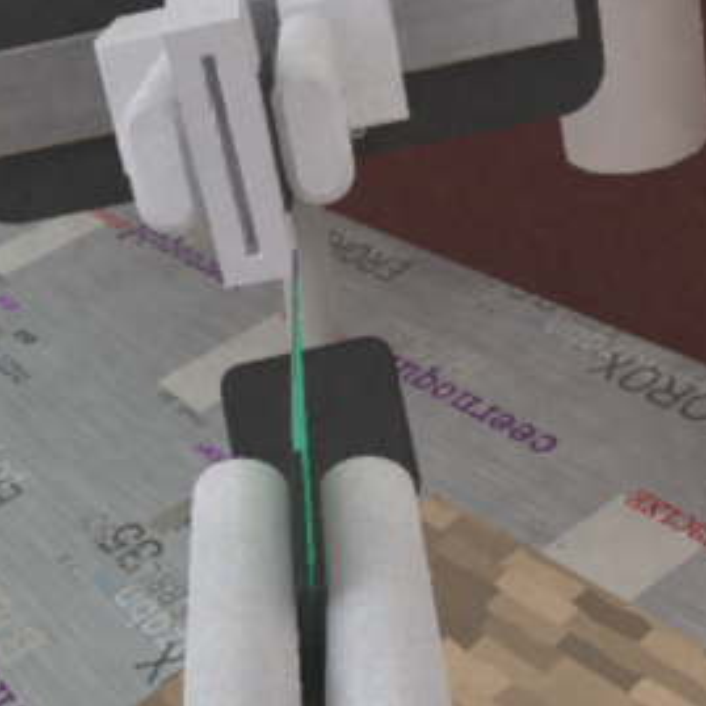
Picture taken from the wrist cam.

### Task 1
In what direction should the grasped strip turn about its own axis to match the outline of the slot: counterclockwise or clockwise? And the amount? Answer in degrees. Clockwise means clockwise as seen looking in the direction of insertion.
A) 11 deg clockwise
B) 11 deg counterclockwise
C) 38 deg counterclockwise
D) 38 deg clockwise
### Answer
B
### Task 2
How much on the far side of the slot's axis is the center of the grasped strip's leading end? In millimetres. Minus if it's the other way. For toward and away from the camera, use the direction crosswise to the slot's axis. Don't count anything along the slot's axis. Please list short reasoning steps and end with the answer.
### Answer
Tip at (293, 333), slot at (231, 161)
Gap along the axis ≈ 25.4 mm
Pushed straight in, it lands at (287, 237)
Its miss has a component of 78.1 px away from the camera
Scale that way ≈ 6.57 px/mm
Offset = 78.1 / 6.57 = 11.9 mm
So: +11.9
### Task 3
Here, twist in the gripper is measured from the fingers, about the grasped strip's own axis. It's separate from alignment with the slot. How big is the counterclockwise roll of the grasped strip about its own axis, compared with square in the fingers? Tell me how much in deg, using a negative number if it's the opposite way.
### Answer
0
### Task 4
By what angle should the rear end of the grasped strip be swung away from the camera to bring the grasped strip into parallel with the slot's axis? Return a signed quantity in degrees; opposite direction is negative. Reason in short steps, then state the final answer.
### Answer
Tip at (293, 333)
50 mm back along its center line: (308, 629)
If it were straight, that would be at (311, 613)
The difference has a component of 15.4 px away from the camera
At about 7.78 px/mm, that's 15.4 / 7.78 = 2.0 mm
Its rear end leans asin(2.0 / 50) = 2° that way, so its tip points towards the camera
So: -2
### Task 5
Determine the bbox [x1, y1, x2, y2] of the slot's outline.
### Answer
[200, 55, 260, 257]
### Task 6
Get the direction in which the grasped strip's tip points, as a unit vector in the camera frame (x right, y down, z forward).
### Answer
[0.02, -0.58, 0.81]
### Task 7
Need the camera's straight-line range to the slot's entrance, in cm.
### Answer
18.7 cm
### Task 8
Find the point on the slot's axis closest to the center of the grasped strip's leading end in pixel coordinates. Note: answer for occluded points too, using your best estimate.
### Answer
(231, 250)
